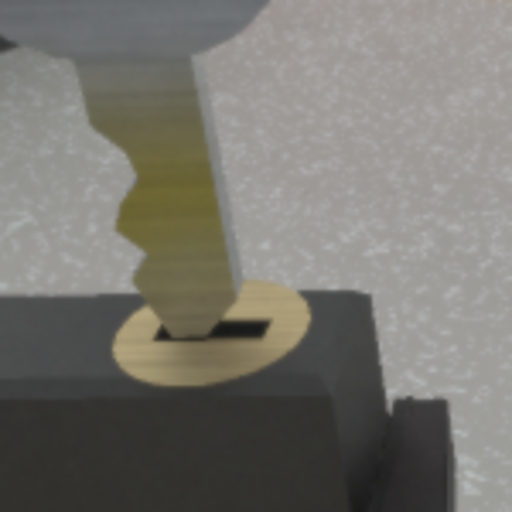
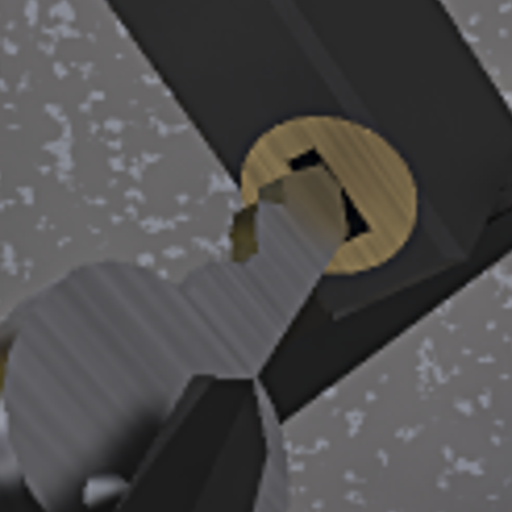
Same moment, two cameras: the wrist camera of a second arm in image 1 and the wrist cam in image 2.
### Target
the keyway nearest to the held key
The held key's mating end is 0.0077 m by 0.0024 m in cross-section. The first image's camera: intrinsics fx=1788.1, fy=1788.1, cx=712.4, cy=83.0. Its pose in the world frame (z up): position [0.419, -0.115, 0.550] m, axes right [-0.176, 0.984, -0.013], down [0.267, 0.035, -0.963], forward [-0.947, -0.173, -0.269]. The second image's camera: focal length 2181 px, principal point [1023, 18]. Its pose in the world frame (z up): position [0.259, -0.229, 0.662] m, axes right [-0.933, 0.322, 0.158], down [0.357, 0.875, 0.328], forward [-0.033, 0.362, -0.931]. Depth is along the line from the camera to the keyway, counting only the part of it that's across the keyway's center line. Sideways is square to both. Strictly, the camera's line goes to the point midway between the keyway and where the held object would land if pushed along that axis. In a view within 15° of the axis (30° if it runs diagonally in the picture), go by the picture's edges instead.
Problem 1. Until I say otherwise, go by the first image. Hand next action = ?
Tilt the held key's rear end 4° to the far side, pivoting on its tip. Turn it 3° clockwise, as seen from its rear end. Move the held key 1 mm right and 1 mm to the near side. Then push it straight in.

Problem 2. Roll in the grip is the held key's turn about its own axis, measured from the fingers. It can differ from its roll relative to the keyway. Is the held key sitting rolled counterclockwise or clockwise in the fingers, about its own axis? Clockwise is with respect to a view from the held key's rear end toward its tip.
Counterclockwise
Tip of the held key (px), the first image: [192, 326]
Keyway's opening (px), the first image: [212, 330]
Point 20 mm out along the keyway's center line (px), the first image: [163, 77]
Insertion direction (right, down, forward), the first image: [0.04, 0.90, 0.43]
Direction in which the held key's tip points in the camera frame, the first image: [0.02, 0.87, 0.49]
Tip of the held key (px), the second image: [319, 181]
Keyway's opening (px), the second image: [329, 195]
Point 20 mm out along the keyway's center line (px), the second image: [243, 327]
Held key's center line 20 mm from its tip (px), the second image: [220, 324]
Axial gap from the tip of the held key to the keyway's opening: 0 mm
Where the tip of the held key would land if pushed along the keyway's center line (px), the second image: [320, 180]
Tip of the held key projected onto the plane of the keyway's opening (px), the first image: [193, 329]

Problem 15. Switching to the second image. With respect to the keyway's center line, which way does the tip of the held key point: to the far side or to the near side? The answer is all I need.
Near side

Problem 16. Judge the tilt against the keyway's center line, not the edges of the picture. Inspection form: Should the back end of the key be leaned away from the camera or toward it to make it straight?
The back end should be leaned 4° toward the camera.

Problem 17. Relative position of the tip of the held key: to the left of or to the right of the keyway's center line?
Left

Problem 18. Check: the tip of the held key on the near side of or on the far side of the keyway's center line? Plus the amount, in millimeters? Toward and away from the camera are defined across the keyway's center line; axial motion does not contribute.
1 mm to the near side
